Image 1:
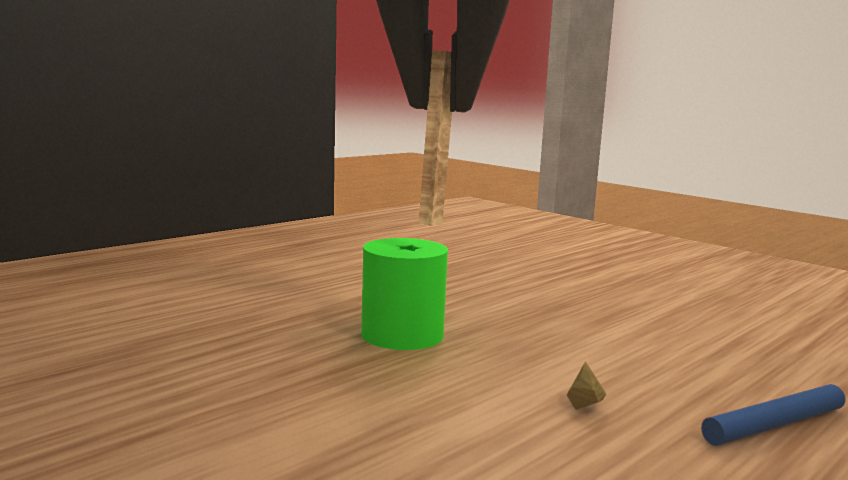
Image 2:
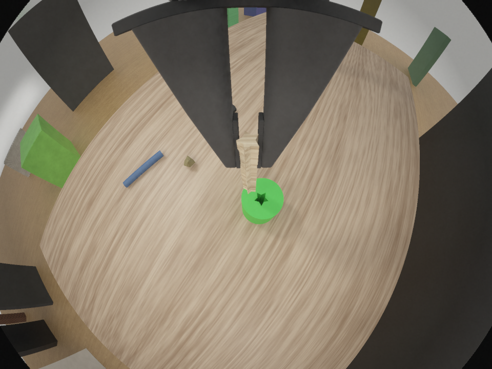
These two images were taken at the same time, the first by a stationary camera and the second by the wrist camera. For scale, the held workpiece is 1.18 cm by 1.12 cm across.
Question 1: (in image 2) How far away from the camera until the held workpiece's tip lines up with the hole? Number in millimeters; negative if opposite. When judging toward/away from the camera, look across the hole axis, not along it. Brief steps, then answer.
Image 2: leading end at (250, 188), hole at (261, 198)
Image 1: leading end at (429, 223), hole at (408, 247)
Let g be the gap along the axis, d the offset away from image 2's camera, and s the offset to the right in image 2
s ≈ -12.8 mm
In image 2 it looks 5.4 mm out along the axis: 0.26 g + 0.96 d + 0.13 s = 5.4
In image 1 it looks 12.2 mm out along the axis: 0.97 g - 0.21 d + 0.1 s = 12.2
Solving: g = 14.6 mm, d = 3.4 mm
Final answer: -3.4
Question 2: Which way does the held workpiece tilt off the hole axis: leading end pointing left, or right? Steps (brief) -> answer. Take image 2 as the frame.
Leading end at (250, 188)
50 mm back along its center line: (249, 166)
If it were straight, that would be at (252, 165)
The difference has a component of 2.3 px left
At about 1.51 px/mm, that's 2.3 / 1.51 = 1.5 mm
Its upper end leans asin(1.5 / 50) = 2° that way, so its leading end points right
Final answer: right
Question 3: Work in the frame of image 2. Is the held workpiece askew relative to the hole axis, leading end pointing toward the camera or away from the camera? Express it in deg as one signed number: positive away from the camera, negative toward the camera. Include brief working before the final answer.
If it were straight, the held workpiece would be seen about 18° from end-on
It's seen about 17° from end-on
Its upper end leans 18 - 17 = 1° toward the camera, so its leading end points away from the camera
Final answer: 1
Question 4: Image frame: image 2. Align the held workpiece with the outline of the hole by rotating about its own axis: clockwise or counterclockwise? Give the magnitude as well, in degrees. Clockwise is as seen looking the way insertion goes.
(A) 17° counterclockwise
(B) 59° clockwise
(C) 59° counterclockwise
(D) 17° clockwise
A
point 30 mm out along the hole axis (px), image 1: (410, 189)
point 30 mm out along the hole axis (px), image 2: (264, 189)
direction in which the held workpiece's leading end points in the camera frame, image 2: [0.03, 0.31, 0.95]
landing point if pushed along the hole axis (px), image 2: (249, 192)
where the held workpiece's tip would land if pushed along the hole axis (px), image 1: (428, 252)
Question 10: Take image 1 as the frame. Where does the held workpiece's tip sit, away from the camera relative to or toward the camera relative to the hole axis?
toward
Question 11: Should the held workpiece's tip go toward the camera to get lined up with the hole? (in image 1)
no
